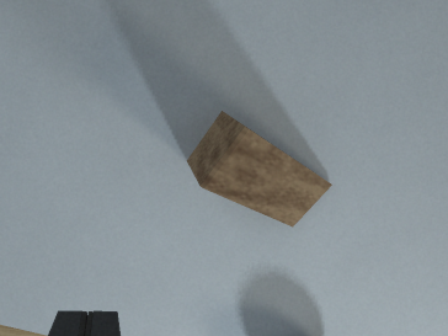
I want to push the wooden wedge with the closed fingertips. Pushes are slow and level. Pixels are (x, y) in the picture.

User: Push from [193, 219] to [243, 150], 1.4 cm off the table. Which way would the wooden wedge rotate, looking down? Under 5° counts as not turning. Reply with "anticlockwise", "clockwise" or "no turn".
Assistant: clockwise
